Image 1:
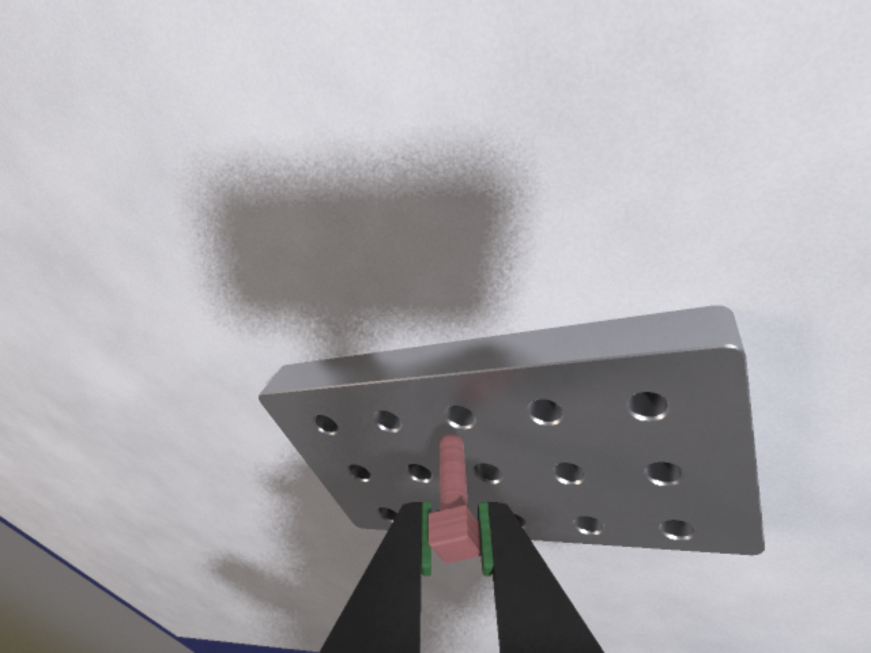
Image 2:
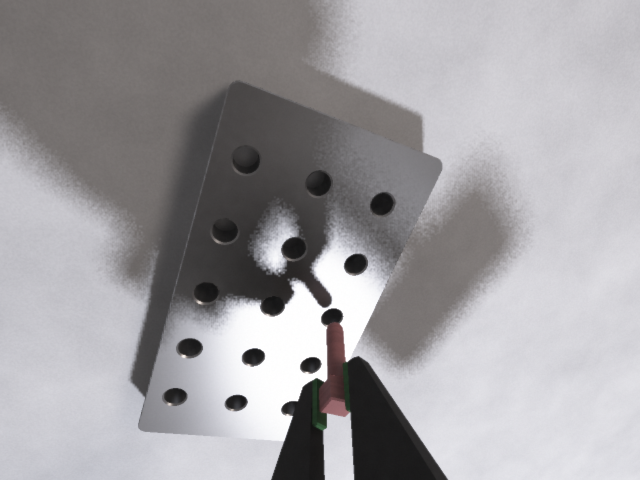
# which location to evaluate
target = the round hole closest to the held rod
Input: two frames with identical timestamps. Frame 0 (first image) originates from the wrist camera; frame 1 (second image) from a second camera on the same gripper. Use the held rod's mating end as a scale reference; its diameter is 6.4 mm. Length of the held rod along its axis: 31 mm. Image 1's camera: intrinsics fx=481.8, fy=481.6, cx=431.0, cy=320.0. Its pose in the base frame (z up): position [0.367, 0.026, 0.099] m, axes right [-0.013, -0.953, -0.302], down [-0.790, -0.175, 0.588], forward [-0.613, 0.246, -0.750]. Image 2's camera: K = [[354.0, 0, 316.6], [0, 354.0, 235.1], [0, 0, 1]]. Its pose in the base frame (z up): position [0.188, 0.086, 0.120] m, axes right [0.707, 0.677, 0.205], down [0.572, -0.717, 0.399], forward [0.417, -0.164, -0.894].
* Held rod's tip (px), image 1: [451, 436]
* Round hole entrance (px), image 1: [459, 417]
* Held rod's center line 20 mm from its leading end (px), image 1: [454, 506]
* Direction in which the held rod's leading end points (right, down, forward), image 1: [0.00, -0.60, 0.80]
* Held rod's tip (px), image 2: [334, 324]
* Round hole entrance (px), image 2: [332, 317]
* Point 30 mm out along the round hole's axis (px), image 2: [356, 378]
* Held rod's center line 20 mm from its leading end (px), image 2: [337, 375]
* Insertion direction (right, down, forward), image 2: [-0.21, -0.40, 0.89]
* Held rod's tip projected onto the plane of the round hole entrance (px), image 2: [330, 314]
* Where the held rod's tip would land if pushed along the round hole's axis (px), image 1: [457, 420]
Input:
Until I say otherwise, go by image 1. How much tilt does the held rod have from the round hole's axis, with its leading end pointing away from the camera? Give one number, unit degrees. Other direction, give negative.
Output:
4
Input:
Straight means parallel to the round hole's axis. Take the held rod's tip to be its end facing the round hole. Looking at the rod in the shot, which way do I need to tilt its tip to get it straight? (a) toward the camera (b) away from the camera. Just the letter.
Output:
a
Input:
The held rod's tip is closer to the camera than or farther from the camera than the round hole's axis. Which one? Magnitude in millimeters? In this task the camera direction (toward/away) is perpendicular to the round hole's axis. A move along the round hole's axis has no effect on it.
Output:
1.6 mm farther
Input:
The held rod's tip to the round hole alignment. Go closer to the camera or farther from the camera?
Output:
Closer
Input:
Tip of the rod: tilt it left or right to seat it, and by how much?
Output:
Right by 17°
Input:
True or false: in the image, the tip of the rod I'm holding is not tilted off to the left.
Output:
False
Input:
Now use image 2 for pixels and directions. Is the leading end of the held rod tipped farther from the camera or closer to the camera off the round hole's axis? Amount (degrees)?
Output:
9° closer
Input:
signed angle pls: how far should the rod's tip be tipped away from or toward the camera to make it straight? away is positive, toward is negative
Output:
+9°
